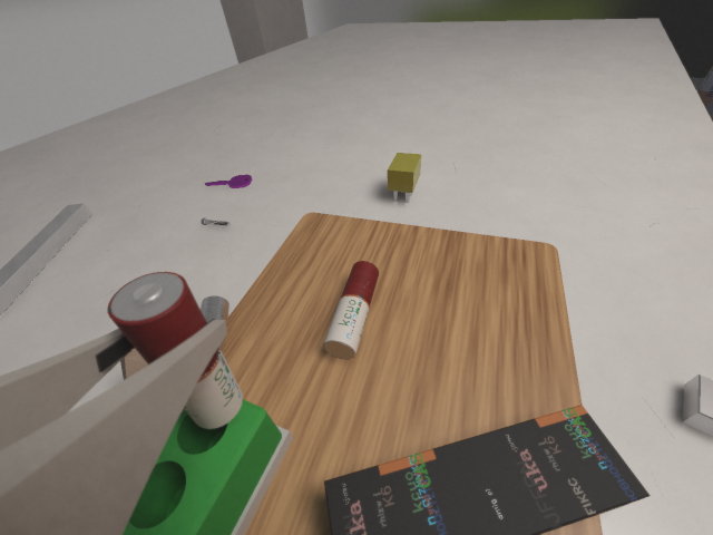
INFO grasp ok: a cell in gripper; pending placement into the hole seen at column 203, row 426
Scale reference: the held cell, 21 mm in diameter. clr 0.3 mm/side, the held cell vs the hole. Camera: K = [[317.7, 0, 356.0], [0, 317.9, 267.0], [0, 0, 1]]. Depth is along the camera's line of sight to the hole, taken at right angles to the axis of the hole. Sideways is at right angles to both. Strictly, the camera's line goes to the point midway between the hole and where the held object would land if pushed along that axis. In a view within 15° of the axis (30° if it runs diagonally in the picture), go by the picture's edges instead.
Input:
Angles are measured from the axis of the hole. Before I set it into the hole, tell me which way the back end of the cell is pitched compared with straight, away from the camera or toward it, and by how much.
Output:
Toward the camera by 2°
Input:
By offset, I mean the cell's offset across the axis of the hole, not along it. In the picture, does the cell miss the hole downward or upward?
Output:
It misses upward in the picture.
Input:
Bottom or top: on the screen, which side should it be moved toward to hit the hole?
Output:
bottom
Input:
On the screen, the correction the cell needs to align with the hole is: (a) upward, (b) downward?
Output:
(b) downward
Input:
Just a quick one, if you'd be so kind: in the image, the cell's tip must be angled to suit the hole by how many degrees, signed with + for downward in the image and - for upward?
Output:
-5°
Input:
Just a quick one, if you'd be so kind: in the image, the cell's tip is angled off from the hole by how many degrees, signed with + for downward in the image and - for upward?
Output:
+5°
